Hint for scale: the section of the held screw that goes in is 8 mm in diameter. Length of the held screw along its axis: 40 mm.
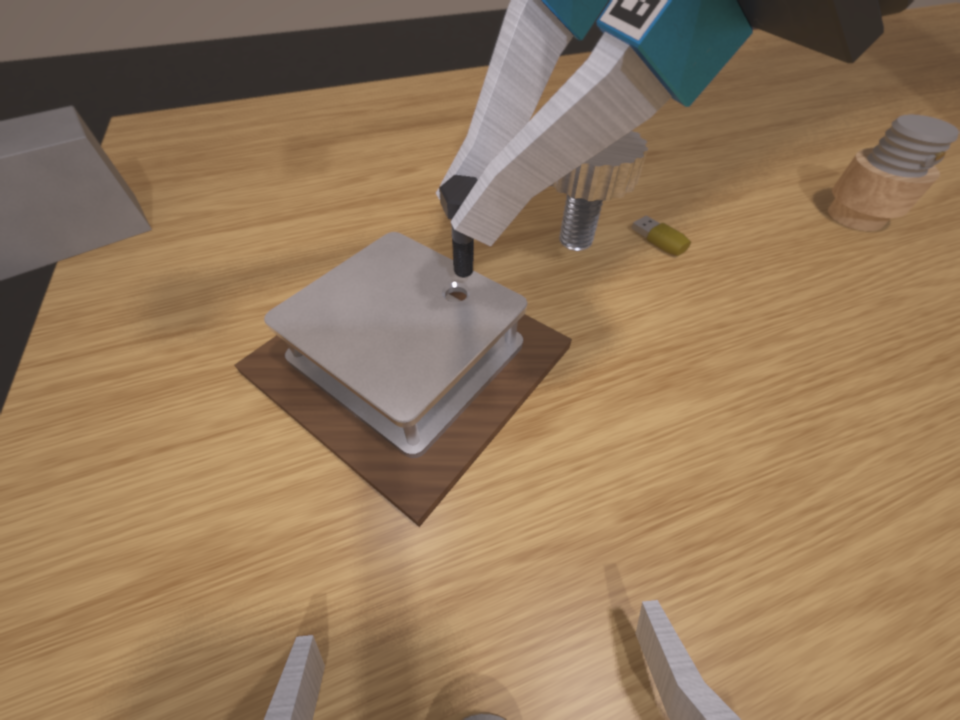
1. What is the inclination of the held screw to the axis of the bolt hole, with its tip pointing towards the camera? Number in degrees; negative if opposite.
-12
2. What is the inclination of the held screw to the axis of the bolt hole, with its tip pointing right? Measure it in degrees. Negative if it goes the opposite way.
-1
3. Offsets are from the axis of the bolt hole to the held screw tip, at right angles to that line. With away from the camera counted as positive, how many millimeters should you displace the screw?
-1 mm
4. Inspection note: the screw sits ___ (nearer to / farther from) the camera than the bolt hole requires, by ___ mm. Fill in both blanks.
Farther from, 1 mm
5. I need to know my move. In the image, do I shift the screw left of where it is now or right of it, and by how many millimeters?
Left of it, 3 mm
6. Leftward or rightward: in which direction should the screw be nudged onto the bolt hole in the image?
Leftward
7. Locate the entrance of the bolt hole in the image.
(456, 292)
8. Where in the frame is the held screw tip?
(463, 270)
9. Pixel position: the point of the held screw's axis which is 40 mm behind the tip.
(461, 188)
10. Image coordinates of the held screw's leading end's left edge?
(453, 270)
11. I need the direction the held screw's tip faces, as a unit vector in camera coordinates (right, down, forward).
[-0.02, 0.44, 0.90]
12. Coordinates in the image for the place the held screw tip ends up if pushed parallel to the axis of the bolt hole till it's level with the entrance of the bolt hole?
(464, 289)
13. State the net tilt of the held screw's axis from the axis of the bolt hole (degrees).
12°
